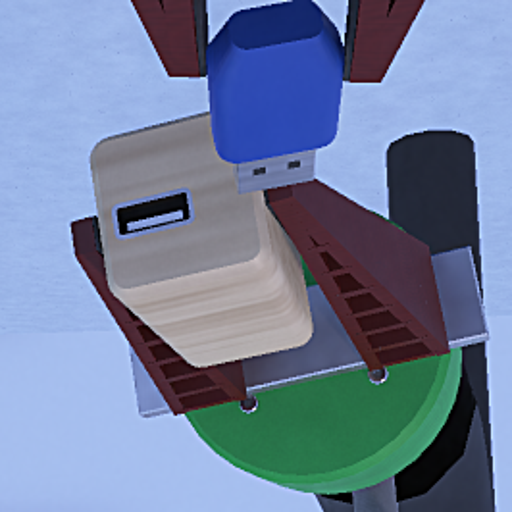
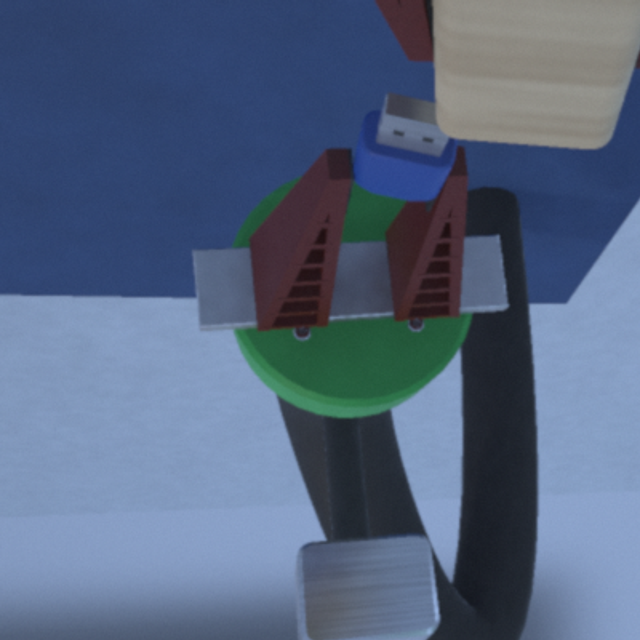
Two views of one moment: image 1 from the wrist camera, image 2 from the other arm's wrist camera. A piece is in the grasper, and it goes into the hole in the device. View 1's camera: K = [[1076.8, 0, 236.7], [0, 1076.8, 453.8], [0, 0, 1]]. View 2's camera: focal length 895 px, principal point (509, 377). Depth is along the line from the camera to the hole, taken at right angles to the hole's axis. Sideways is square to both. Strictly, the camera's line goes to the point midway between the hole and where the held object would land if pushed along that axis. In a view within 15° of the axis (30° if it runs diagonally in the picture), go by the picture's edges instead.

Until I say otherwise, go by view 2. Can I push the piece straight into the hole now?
Not yet. Tilt the piece's back end 11° right and 7° towards the camera, pivoting on its tip. Roll it 3° clockwise, as seen from its back end. Move the piece 22 mm right and 2 mm away from the camera. Then slide it straight in.

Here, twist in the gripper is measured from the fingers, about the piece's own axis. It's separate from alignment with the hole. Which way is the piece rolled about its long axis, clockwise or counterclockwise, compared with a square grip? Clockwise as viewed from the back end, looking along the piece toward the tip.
counterclockwise

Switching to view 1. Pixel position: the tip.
(273, 175)

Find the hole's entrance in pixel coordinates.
(152, 214)

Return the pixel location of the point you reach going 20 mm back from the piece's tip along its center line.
(274, 97)

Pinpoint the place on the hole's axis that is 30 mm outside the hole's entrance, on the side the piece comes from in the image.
(93, 137)

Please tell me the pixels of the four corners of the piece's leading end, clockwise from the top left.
(232, 170), (308, 155), (314, 180), (238, 195)

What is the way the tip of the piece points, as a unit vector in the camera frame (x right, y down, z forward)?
[0.02, 0.29, 0.96]

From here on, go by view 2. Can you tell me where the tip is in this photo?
(420, 110)

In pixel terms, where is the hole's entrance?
(552, 79)

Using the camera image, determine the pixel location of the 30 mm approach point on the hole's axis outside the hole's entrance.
(535, 172)

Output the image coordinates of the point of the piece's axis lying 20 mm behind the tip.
(403, 156)

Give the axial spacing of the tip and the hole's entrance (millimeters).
9

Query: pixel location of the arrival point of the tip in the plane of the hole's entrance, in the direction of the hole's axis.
(418, 80)

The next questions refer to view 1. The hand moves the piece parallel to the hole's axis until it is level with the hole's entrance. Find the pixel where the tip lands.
(282, 196)

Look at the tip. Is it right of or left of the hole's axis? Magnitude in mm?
20 mm right

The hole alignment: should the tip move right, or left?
left

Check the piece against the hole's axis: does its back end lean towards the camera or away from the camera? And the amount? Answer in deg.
3° away

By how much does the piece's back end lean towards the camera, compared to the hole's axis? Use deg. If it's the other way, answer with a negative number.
-3
